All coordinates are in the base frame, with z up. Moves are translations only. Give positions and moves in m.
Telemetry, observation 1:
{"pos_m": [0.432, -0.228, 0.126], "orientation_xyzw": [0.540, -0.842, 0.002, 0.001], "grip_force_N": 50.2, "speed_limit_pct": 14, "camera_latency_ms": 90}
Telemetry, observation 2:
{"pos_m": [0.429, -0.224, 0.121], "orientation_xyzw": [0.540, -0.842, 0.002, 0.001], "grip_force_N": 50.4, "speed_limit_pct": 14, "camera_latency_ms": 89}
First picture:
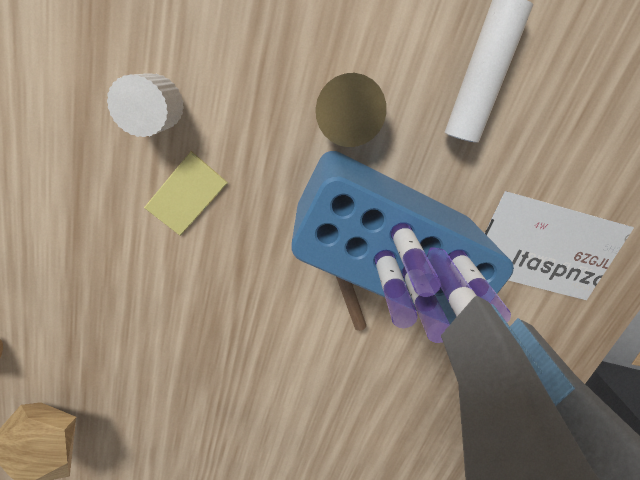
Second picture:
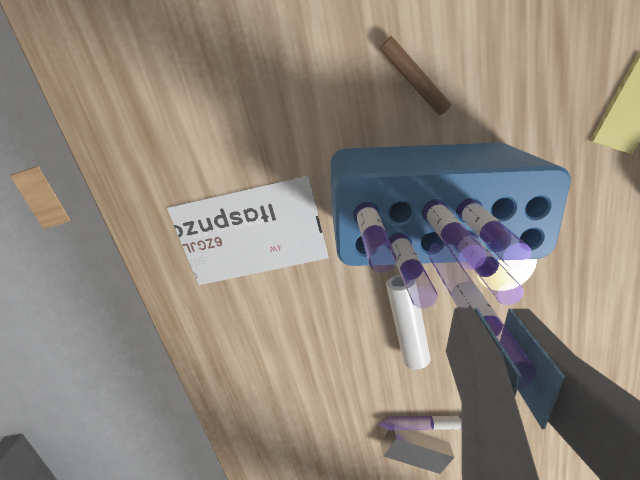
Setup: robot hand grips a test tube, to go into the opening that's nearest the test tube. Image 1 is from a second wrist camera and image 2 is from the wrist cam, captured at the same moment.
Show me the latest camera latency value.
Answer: 89 ms
